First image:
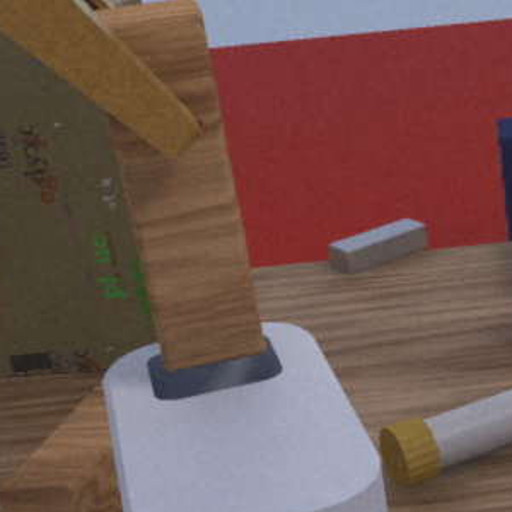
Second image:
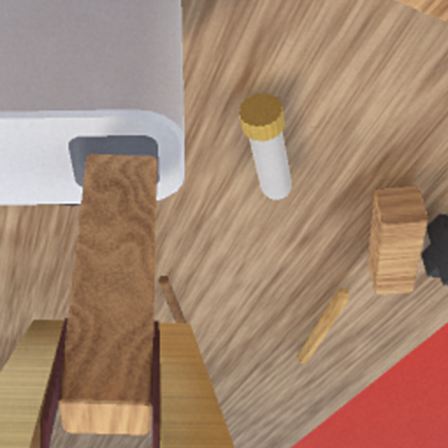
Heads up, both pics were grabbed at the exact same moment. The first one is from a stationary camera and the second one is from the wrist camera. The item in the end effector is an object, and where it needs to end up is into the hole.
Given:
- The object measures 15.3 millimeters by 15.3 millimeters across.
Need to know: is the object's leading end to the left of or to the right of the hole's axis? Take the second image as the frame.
right

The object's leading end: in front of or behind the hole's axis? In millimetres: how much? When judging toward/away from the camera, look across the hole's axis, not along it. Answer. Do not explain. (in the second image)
0.5 mm behind

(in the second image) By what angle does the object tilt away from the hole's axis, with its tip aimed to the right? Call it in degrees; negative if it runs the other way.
0.8

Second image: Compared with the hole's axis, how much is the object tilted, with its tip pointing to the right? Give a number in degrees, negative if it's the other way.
0.8

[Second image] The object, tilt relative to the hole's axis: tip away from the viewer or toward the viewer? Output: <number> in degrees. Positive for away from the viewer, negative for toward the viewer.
0.5
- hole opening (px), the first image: [213, 365]
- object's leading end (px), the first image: [213, 344]
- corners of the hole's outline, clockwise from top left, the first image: [144, 356], [265, 330], [286, 375], [156, 404]
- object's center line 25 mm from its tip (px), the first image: [181, 192]
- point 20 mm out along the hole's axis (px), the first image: [189, 245]
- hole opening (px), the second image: [115, 163]
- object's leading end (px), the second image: [122, 175]
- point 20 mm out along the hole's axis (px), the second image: [110, 242]
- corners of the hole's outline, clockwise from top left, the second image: [66, 136], [157, 134], [160, 188], [76, 189]
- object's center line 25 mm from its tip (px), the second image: [115, 277]
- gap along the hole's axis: 2.8 mm
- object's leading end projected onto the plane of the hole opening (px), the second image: [122, 165]
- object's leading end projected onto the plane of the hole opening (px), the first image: [216, 361]
